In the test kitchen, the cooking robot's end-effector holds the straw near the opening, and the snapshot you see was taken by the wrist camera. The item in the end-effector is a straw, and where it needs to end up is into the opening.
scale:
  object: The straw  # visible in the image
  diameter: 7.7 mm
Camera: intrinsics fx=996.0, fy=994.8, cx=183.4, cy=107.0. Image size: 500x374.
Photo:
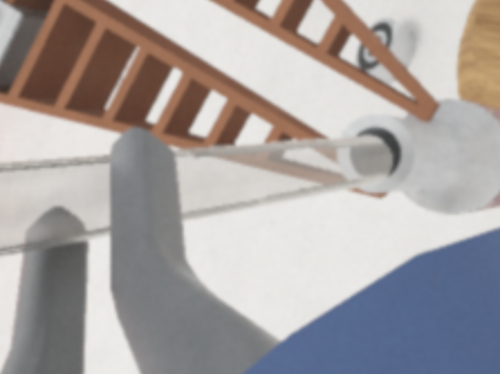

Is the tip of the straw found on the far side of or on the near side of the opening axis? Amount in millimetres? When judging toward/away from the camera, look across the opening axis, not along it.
near side, 1.1 mm
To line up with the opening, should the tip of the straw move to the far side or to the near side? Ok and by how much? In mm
far side, 1.1 mm
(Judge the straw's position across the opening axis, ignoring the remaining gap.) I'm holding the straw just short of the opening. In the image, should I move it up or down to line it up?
up
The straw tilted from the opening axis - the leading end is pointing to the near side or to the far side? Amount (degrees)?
near side, 3 deg
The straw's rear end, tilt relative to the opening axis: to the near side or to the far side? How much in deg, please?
far side, 3 deg
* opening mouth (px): (375, 153)
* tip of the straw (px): (368, 160)
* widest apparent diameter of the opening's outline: 54 px
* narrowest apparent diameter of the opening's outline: 52 px
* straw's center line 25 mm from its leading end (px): (301, 169)
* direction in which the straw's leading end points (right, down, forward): [0.52, 0.00, 0.86]
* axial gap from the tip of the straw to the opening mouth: 7.2 mm
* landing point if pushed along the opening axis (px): (381, 160)
